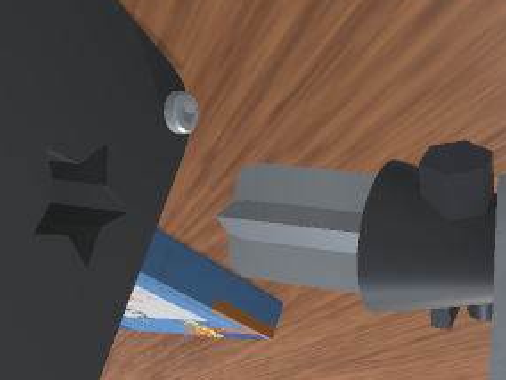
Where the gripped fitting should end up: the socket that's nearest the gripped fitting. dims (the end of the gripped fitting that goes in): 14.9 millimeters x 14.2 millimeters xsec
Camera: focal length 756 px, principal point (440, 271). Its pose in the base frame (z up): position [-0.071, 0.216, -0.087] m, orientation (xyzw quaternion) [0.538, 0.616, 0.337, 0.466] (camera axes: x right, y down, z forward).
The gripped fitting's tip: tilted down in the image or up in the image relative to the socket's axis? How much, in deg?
0 deg
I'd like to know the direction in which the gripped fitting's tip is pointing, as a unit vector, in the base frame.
[0.19, -0.98, 0.00]
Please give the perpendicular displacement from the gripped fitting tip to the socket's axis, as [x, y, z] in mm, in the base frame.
[0.0, 0.0, 0.3]
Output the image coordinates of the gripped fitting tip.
(242, 219)
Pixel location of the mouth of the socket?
(82, 201)
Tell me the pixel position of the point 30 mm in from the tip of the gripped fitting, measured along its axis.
(458, 245)
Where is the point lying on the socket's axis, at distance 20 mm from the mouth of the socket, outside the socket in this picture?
(205, 216)
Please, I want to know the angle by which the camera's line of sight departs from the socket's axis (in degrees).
49 deg
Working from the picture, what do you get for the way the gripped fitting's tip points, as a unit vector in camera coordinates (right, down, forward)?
[-0.96, -0.12, 0.26]
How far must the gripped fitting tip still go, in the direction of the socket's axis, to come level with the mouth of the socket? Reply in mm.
25.5 mm
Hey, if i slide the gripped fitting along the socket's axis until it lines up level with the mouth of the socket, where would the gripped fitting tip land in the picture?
(83, 200)
